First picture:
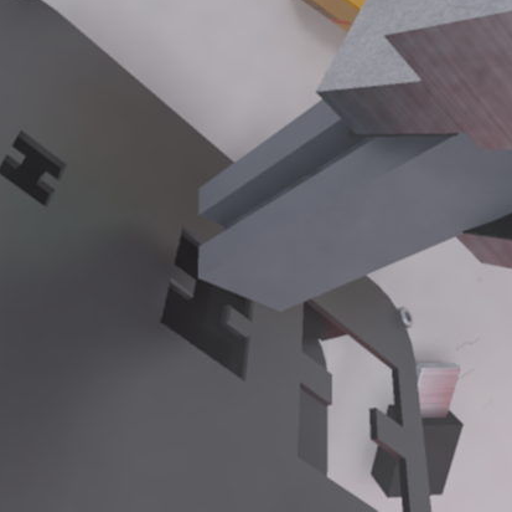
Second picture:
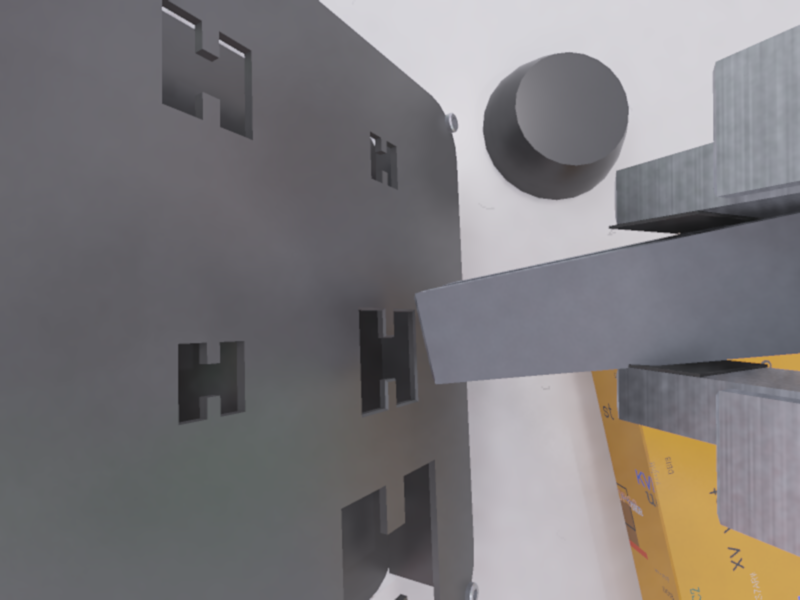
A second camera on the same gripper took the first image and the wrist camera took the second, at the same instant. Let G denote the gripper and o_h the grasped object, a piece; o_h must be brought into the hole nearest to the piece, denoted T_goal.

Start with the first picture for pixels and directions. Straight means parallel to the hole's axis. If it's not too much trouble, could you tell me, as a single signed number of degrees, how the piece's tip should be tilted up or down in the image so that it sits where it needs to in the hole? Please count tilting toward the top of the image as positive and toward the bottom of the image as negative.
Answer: +4.5°
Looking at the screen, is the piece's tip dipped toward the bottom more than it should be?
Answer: Yes
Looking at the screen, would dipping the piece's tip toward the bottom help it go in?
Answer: No
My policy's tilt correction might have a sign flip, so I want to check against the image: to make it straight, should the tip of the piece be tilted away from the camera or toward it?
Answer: The tip should be tilted toward the camera.
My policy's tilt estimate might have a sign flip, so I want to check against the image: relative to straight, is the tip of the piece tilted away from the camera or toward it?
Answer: The tip is tilted away from the camera.
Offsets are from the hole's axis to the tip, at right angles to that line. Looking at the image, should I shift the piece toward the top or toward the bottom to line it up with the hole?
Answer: Shift it toward the bottom of the image.
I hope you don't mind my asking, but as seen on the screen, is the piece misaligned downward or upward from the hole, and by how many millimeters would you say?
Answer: Upward, 8 mm
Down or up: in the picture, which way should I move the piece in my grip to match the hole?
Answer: down
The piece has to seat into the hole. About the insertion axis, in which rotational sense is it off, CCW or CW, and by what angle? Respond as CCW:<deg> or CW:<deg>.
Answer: CCW:11.2
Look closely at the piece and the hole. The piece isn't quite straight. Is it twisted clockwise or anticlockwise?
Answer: anticlockwise
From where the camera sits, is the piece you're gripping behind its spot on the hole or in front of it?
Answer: In front
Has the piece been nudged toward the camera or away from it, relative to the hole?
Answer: Toward it
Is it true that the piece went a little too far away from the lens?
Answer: No
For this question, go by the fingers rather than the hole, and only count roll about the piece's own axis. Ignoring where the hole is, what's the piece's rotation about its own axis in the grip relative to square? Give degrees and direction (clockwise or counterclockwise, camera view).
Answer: 8.4° counterclockwise
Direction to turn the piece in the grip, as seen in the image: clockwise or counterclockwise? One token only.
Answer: clockwise
